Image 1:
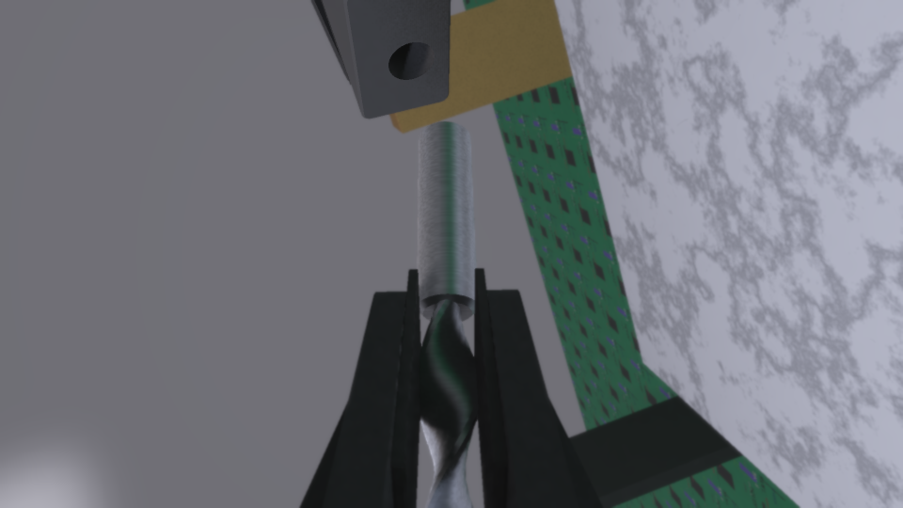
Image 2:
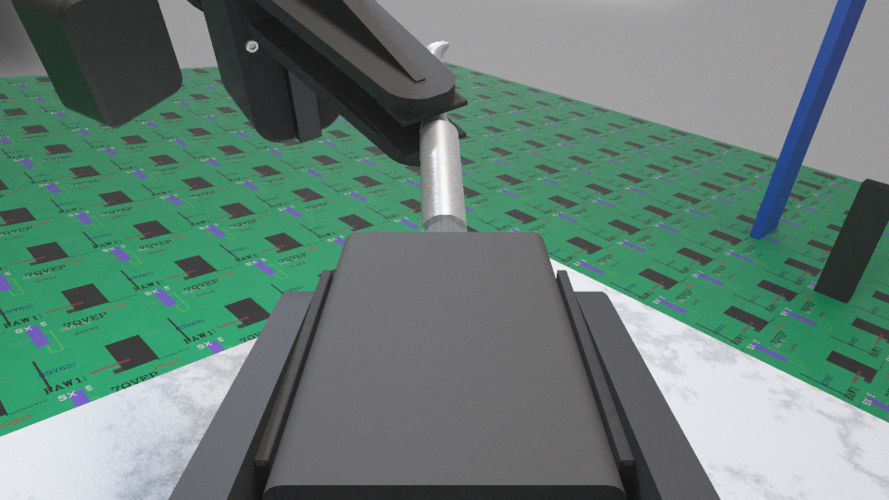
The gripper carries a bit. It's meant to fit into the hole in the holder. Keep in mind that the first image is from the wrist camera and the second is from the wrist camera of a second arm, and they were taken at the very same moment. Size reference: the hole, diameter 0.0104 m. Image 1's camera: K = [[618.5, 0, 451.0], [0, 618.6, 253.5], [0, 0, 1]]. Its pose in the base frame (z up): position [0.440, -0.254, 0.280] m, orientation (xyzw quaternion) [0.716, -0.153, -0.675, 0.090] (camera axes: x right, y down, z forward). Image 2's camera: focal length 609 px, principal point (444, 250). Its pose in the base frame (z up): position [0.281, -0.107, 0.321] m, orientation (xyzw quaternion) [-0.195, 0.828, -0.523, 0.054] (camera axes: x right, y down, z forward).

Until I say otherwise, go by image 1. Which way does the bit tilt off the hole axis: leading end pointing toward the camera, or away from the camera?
away

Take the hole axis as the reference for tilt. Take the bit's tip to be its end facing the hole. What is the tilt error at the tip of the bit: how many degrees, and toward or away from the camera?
7° away from the camera

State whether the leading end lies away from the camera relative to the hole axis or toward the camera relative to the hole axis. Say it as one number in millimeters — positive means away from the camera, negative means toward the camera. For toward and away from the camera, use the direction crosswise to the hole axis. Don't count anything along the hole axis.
-2

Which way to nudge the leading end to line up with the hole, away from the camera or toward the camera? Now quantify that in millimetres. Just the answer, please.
2 mm away

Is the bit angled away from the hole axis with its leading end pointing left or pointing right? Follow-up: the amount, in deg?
16° right

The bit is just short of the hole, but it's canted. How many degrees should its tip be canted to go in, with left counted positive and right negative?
+16°
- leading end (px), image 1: (444, 135)
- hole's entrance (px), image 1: (411, 61)
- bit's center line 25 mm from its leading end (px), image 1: (446, 243)
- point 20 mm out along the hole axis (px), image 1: (440, 129)
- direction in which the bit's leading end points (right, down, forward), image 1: [-0.02, -0.86, 0.52]
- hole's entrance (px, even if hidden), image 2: (456, 291)
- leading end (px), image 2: (444, 234)
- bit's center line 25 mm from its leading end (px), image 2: (440, 165)
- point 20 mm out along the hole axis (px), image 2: (455, 242)
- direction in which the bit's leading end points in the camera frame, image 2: [0.04, 0.71, -0.71]
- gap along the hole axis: 24 mm
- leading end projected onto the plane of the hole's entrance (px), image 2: (444, 290)
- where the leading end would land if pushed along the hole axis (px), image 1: (410, 53)

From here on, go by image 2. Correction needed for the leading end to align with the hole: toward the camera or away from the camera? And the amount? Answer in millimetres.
0 mm
